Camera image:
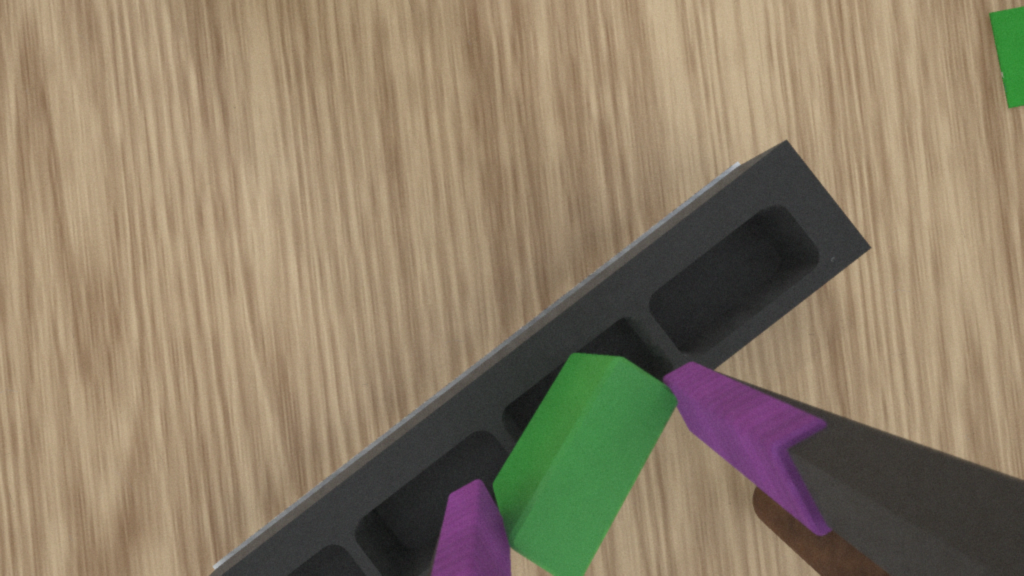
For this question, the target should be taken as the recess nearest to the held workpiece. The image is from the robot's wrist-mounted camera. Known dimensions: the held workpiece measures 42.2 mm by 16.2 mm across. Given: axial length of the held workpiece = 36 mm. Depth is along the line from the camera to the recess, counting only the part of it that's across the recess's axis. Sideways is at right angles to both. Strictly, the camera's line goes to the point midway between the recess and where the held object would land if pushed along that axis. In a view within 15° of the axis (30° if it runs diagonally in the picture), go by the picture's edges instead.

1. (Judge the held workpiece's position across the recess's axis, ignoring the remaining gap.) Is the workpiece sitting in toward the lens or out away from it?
out
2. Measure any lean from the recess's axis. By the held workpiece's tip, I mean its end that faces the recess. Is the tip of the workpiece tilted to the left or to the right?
The tip is tilted to the left.
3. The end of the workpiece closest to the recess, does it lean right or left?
It leans left.
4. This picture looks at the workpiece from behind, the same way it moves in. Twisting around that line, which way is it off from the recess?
Counterclockwise.
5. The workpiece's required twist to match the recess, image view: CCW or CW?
CW
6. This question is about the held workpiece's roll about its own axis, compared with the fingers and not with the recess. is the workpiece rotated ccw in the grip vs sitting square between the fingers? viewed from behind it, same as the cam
yes
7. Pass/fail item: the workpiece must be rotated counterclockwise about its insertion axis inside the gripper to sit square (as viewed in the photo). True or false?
False
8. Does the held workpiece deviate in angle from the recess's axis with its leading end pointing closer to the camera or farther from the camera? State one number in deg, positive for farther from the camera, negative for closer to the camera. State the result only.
+2
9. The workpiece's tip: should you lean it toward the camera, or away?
toward
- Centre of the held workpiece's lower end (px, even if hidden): [557, 432]
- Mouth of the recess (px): [587, 394]
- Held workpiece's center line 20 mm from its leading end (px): [576, 449]
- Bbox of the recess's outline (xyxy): [494, 309, 680, 479]
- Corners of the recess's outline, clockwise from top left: [494, 415], [631, 309], [680, 372], [543, 479]
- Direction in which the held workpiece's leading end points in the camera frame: [-0.13, 0.12, 0.98]
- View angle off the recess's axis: 15°
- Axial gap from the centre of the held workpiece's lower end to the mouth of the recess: 3.7 mm
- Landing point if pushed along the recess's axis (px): [556, 428]
